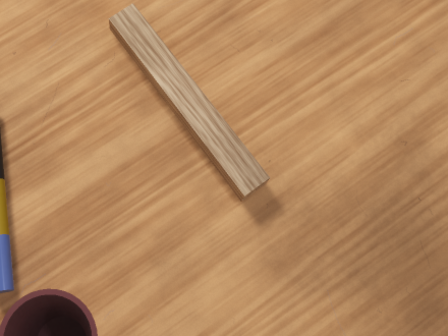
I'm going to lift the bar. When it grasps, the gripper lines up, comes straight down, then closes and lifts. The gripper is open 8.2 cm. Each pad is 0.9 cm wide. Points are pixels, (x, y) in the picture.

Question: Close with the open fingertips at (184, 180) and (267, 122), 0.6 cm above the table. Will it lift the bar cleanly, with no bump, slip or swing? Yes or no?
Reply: Yes
